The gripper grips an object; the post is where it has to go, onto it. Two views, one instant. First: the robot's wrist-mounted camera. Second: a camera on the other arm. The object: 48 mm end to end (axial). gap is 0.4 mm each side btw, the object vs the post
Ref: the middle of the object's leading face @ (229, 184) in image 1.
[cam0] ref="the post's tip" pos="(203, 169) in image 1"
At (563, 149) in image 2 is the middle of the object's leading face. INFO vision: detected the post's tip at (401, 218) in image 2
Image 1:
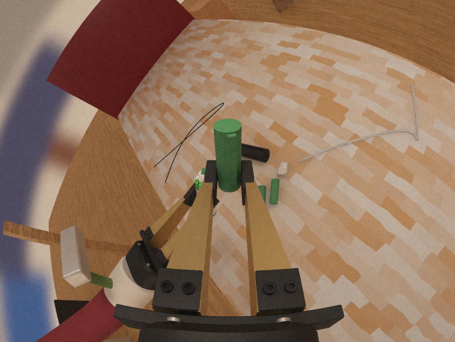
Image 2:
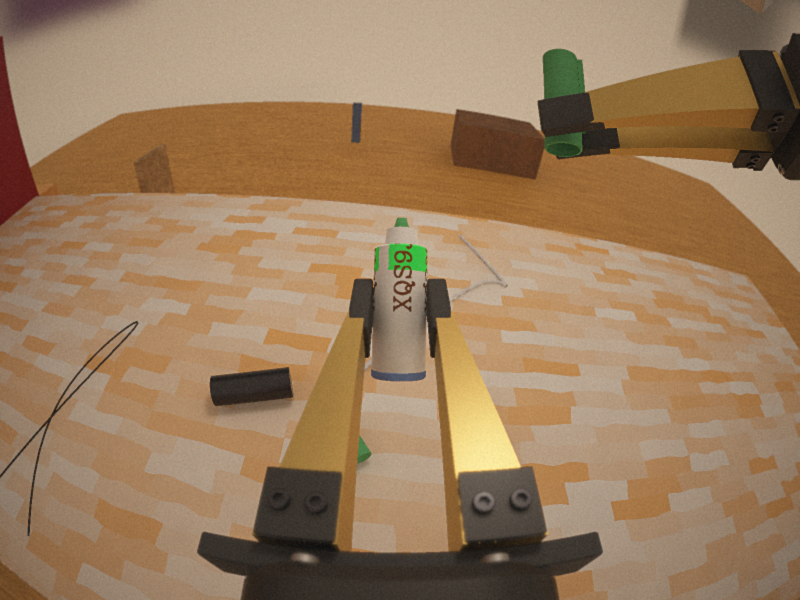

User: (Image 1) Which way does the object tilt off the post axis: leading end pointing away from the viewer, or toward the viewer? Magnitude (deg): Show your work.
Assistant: If it were straight, the object would be seen about 51° from end-on
It's seen about 45° from end-on
Its back end leans 51 - 45 = 6° toward the viewer, so its leading end points away from the viewer
=> away, 6 deg

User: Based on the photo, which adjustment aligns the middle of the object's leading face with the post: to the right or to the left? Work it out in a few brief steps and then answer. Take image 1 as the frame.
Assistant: Leading end at (229, 184), post at (203, 169)
Gap along the axis ≈ 30.1 mm
Pushed straight on, it lands at (229, 213)
Its miss has a component of 23.0 px to the right
Scale that way ≈ 1.09 px/mm
Offset = 23.0 / 1.09 = 21.1 mm
=> left

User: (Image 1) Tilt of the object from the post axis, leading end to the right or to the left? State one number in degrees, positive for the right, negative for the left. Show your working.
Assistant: Leading end at (229, 184)
30 mm back along its center line: (228, 150)
If it were straight, that would be at (229, 147)
The difference has a component of 1.8 px to the left
At about 1.59 px/mm, that's 1.8 / 1.59 = 1.1 mm
Its back end leans asin(1.1 / 30) = 2° that way, so its leading end points to the right
=> 2

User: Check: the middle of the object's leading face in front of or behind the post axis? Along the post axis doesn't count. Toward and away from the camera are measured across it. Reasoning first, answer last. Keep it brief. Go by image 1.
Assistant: Image 1: leading end at (229, 184), post at (203, 169)
Image 2: leading end at (563, 149), post at (401, 218)
Let g be the gap along the axis, d the offset away from image 1's camera, and s the offset to the right in image 1
s ≈ 21.1 mm
In image 1 it looks -12.4 mm out along the axis: 0.83 g + 0.56 d - 0.03 s = -12.4
In image 2 it looks 66.7 mm across the axis (right is positive): -0.87 d + 0.5 s = 66.7
Solving: g = 29.4 mm, d = -64.5 mm
=> in front
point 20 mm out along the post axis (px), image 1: (202, 152)
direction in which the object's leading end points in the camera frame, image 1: [0.03, 0.75, 0.67]
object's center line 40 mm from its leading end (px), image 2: (560, 72)
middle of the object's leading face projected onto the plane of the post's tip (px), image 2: (570, 218)

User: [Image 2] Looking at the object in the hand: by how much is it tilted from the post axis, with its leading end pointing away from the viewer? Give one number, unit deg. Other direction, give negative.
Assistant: 4

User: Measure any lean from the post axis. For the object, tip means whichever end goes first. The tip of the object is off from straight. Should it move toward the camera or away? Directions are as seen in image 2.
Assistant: toward
